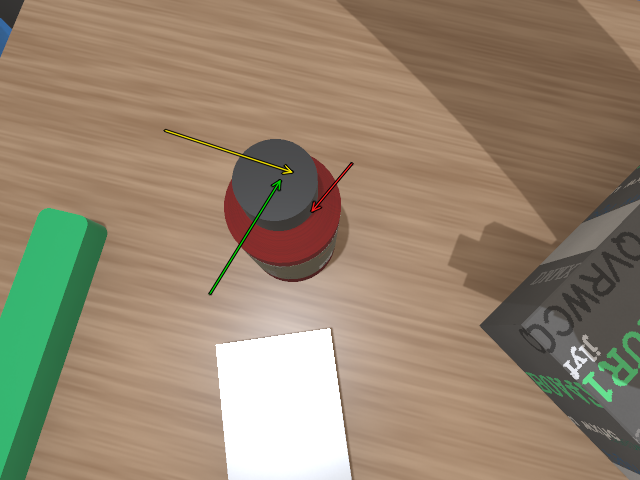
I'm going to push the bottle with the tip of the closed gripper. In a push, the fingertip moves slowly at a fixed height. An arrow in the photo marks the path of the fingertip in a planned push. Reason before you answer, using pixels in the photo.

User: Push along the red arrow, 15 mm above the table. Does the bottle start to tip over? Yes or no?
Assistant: Center of mass: (287, 221)
Path: (351, 163) to (312, 210)
The push is 15 mm up, and the edge of the base is 23 mm past the center of mass.
Tipping takes table friction over about 1.5, and most tables have less.
Answer: No
